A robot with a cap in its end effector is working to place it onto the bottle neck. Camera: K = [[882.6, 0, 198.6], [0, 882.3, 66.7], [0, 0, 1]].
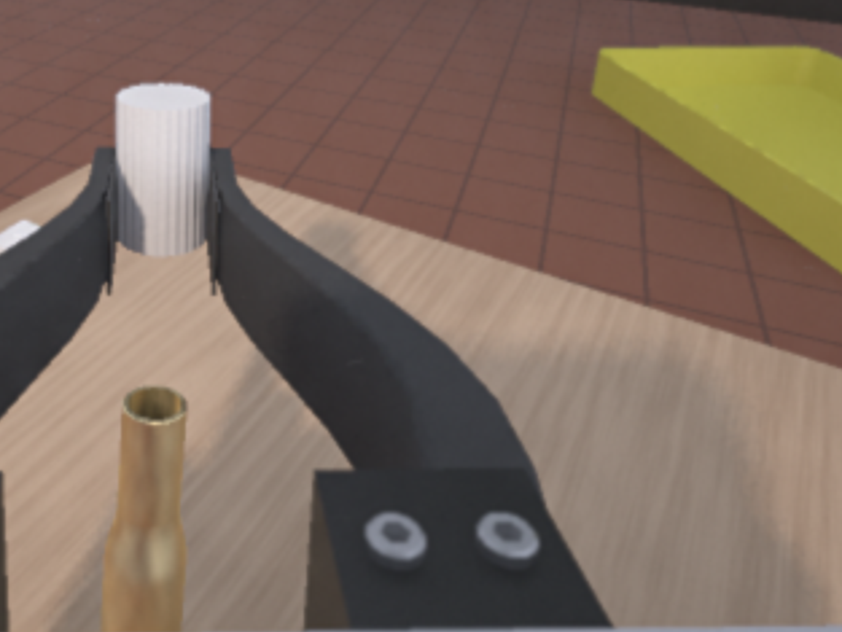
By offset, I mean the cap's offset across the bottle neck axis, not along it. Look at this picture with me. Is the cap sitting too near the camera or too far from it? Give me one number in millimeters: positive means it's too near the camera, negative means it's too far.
-15.7 mm
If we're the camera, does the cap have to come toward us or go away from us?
toward us
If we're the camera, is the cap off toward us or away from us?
away from us
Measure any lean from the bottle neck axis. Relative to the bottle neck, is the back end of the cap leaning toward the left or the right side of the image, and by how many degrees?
Toward the left side, 3 degrees
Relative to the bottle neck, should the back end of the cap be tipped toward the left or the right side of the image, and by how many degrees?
Toward the right side, 3 degrees
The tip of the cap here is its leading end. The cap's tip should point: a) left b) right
a
